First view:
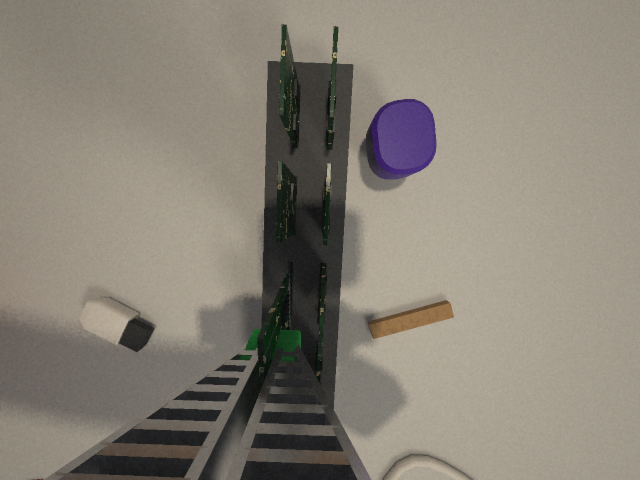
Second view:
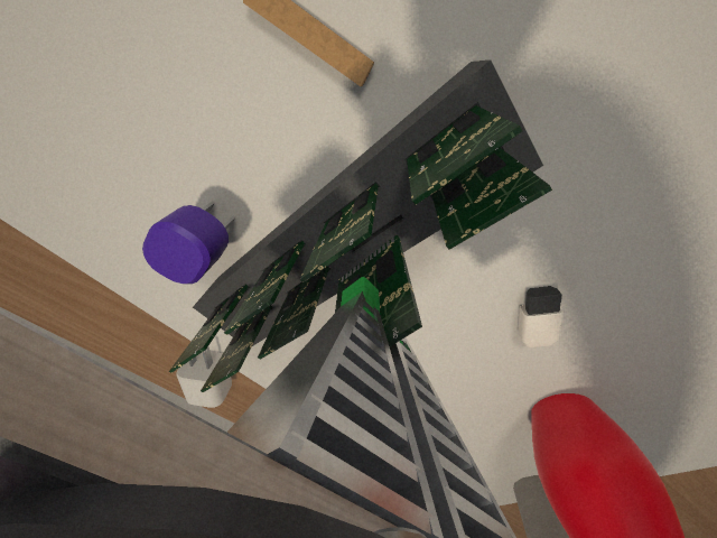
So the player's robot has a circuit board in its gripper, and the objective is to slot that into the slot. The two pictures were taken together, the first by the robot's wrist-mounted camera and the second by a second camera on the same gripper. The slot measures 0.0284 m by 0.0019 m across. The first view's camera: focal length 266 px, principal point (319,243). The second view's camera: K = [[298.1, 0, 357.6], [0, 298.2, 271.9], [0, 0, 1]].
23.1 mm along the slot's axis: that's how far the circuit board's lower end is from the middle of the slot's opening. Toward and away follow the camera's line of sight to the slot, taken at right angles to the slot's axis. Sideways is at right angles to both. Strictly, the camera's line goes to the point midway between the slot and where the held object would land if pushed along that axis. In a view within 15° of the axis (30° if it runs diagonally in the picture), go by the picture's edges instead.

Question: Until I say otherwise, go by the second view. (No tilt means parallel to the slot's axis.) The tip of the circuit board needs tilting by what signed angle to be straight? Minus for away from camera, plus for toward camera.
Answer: +4°

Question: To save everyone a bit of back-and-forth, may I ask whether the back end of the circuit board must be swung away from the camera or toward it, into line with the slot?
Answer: Away

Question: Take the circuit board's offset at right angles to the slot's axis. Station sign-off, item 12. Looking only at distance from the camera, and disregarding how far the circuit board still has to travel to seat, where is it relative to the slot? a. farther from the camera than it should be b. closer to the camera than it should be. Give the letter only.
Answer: b

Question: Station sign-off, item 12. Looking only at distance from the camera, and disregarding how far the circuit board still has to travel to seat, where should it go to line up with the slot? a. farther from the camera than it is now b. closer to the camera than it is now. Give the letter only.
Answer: a

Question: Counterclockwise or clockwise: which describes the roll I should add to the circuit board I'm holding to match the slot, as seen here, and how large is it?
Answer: Clockwise, 2°.

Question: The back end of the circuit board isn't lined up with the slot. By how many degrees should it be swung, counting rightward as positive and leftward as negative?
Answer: -5°

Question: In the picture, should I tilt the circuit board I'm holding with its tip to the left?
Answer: No
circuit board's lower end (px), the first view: (288,304)
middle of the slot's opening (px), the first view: (290,288)
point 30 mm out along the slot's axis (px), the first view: (280,309)
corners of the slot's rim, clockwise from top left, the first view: (289,261), (293,262), (291,315), (287,315)
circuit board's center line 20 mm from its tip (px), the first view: (280,329)
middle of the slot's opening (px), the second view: (375,235)
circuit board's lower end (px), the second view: (368,258)
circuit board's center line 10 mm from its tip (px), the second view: (368,272)
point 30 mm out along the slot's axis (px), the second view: (370,273)
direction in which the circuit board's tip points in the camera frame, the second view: [0.01, -0.51, 0.86]
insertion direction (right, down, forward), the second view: [0.10, -0.56, 0.82]
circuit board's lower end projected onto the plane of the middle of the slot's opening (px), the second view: (372,231)
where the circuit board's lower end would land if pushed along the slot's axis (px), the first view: (294,289)

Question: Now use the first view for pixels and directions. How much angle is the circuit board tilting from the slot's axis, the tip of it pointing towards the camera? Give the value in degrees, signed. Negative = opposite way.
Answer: 6
